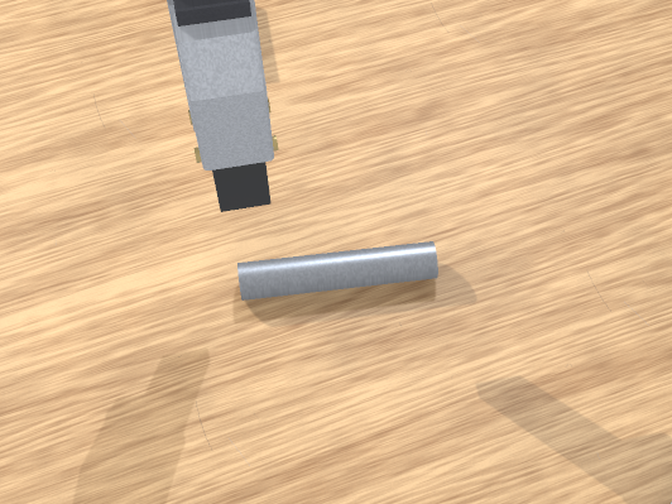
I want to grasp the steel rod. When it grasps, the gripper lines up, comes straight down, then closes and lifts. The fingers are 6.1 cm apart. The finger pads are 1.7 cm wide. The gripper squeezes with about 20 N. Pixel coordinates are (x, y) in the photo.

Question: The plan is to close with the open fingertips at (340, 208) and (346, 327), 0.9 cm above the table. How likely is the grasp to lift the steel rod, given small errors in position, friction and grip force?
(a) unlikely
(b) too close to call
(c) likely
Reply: b
